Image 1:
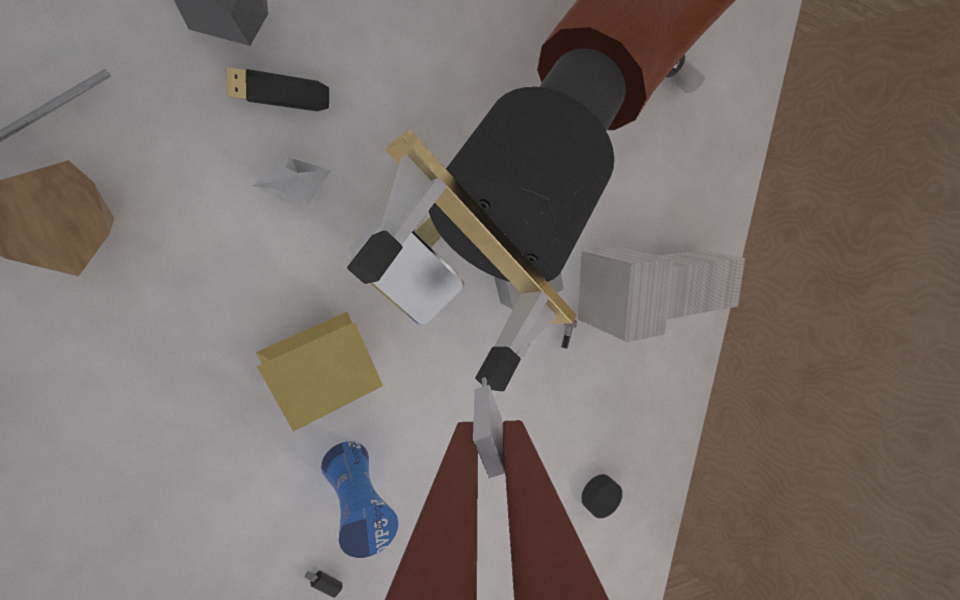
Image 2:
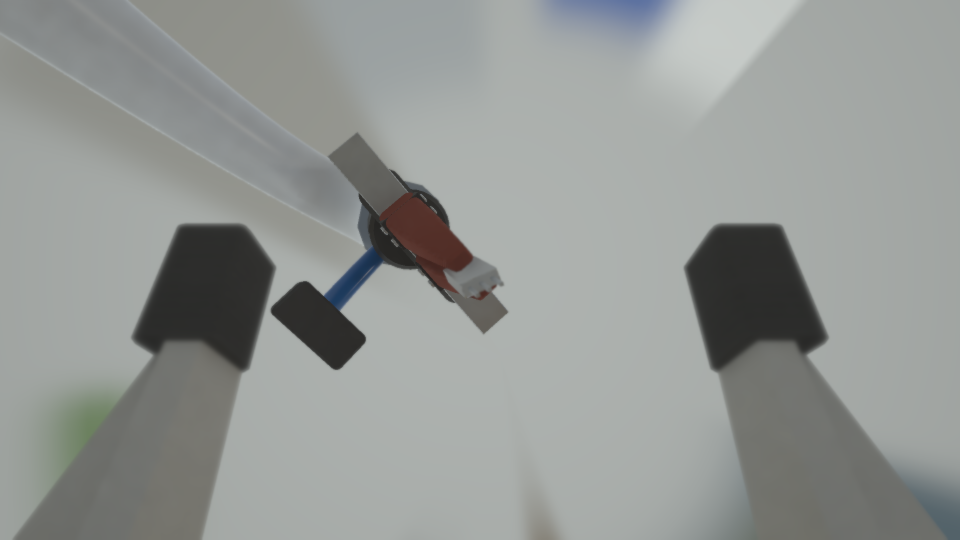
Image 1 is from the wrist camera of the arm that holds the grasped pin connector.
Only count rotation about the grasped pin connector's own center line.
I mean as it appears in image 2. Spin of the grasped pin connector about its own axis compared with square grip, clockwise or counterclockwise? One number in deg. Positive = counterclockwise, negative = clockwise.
-17
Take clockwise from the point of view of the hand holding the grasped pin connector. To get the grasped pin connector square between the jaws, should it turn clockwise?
yes
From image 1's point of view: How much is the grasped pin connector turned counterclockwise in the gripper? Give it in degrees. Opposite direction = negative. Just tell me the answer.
+17
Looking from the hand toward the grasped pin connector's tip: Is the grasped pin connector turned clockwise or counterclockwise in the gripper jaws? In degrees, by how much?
counterclockwise, 17°
